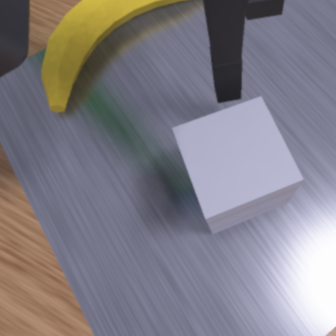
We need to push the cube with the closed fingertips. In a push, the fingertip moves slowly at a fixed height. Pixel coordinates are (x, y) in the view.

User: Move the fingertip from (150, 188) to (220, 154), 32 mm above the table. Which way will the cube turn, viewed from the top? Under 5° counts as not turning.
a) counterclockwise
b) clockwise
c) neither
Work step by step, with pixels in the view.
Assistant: In the view, it goes mostly right.
The center of mass is at (235, 169).
The push's line passes above the center of mass.
Pushing right, above the center of mass, turns it clockwise.
Answer: b
